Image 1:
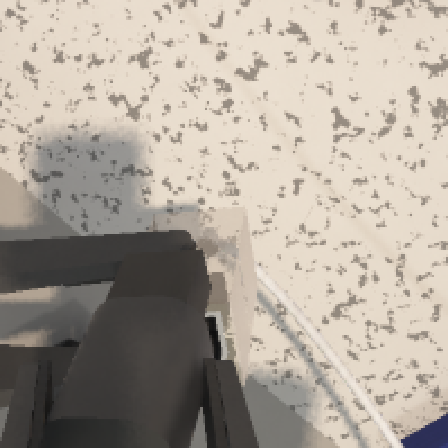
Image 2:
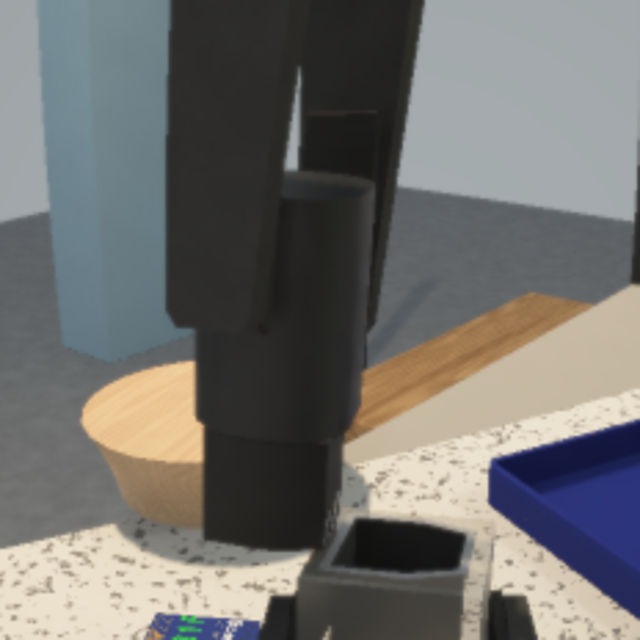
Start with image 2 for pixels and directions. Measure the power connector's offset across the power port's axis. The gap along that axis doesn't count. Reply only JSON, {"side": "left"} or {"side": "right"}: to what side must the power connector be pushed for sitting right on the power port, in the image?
{"side": "right"}
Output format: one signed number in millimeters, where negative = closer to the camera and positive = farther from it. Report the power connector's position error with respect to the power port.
4
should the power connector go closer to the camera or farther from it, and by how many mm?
closer to the camera, 4 mm
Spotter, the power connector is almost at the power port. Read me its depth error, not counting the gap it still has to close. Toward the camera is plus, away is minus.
-4 mm
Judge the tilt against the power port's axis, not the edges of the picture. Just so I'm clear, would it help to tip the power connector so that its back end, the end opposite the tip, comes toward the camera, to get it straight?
No
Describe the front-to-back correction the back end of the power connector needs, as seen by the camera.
Leaning away from the camera
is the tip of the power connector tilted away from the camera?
yes
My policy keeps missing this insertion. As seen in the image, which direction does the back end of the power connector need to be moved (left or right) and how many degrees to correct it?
Left, 3 degrees
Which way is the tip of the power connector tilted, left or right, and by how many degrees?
Left, 3 degrees
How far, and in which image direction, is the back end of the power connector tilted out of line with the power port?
3° to the right
